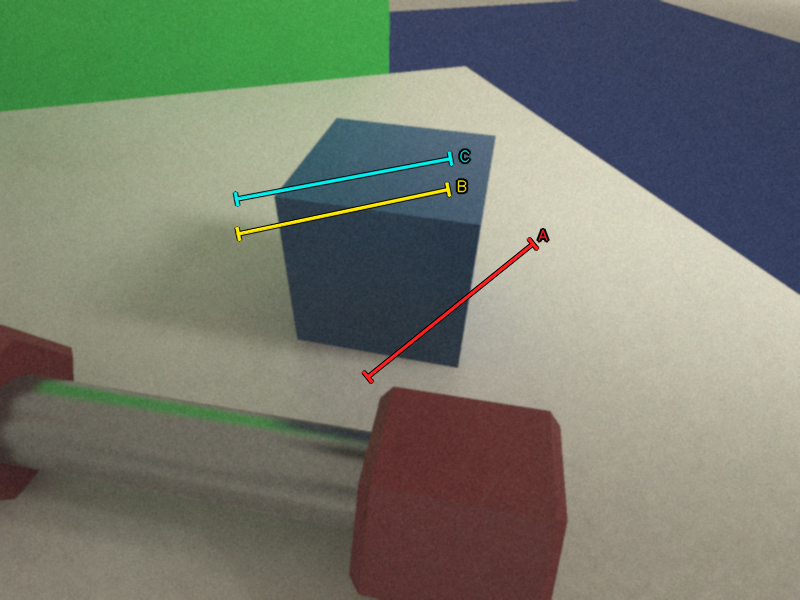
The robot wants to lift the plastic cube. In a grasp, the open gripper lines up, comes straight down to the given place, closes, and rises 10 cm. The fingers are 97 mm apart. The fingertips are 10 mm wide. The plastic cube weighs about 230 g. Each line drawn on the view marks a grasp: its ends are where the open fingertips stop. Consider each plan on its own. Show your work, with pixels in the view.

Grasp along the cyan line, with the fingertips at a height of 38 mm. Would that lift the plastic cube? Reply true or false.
Open fingertips: [236, 199] and [450, 158]
Way in: clear.
The fingers overlap it by 25 mm from their tips.
They meet a corner or a slope.
That's too steep for friction to hold.
Answer: false

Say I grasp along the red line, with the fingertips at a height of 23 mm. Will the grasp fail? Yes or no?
Open fingertips: [367, 377] and [532, 243]
Way in: clear.
The fingers overlap it by 40 mm from their tips.
They meet a corner or a slope.
That's too steep for friction to hold.
Answer: Yes
